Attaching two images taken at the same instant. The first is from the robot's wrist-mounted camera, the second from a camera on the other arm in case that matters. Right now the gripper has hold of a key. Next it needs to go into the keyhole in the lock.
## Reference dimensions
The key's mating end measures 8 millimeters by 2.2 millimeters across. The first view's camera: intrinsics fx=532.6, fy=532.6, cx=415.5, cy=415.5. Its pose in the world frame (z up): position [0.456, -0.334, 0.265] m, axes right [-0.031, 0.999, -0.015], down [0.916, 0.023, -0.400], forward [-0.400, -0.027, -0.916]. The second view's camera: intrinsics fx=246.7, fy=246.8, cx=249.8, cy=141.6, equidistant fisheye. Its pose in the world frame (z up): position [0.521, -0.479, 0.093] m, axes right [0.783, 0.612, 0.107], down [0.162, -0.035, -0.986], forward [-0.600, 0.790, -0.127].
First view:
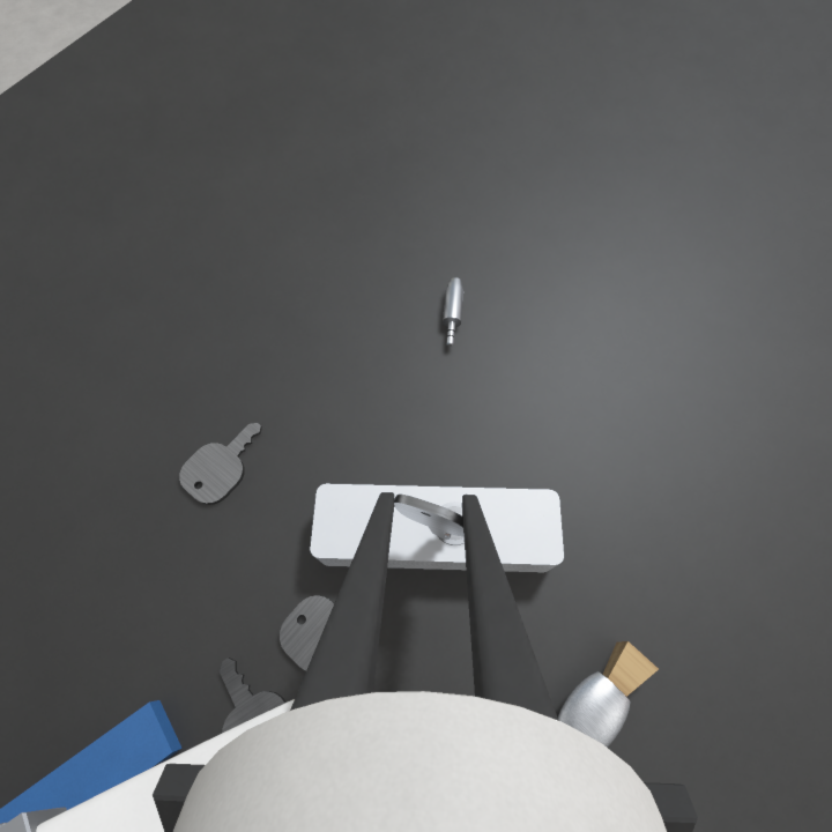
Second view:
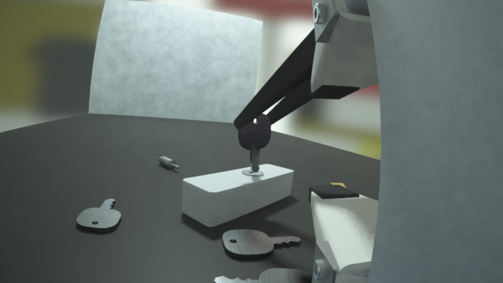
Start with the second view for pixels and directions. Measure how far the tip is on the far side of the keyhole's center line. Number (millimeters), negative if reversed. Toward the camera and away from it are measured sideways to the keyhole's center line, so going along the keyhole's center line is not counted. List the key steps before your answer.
The second view: tip at (255, 172), keyhole at (252, 172)
The first view: tip at (443, 535), keyhole at (454, 522)
Let g be the gap along the axis, d the offset away from the second view's camera, and s the offset to the right in the second view
s ≈ 2.2 mm
In the second view it looks 0.3 mm out along the axis: 0.97 g + 0.24 d = 0.3
In the first view it looks -6.1 mm out along the axis: 0.22 g + 0.73 d - 0.65 s = -6.1
Solving: g = 2.0 mm, d = -7.0 mm
=> -7.0
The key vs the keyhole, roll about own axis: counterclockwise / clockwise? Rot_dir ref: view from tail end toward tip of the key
clockwise
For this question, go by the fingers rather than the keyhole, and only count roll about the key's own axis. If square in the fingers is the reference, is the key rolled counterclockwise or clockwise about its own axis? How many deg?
20° clockwise
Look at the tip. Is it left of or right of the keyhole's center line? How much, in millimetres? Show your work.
Tip at (255, 172), keyhole at (252, 172)
Gap along the axis ≈ 2.1 mm
Pushed straight in, it lands at (255, 174)
Its miss has a component of 2.8 px right
Scale that way ≈ 1.27 px/mm
Offset = 2.8 / 1.27 = 2.2 mm
=> 2.2 mm right
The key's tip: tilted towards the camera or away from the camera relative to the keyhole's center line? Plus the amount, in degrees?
7° away
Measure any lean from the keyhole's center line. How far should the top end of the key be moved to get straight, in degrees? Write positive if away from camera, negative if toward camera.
+7°
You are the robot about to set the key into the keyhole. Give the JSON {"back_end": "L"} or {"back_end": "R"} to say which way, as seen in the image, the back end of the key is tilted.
{"back_end": "L"}
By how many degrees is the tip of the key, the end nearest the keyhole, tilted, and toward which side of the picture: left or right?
7° to the right
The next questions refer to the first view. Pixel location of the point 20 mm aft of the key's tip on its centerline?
(436, 524)
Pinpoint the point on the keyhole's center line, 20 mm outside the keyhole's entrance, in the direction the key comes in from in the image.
(457, 511)
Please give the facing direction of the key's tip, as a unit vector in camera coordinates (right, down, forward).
[0.18, 0.42, 0.89]
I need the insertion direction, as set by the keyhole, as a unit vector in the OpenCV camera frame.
[0.02, 0.40, 0.92]
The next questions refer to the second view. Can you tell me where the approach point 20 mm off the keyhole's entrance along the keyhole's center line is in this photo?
(255, 147)
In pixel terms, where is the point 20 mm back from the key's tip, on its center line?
(255, 147)
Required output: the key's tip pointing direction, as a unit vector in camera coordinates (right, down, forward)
[0.02, 0.97, 0.24]
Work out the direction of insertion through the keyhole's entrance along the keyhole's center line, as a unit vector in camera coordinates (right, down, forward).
[-0.11, 0.99, 0.13]
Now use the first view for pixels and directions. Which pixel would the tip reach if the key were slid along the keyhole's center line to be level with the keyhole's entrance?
(443, 536)
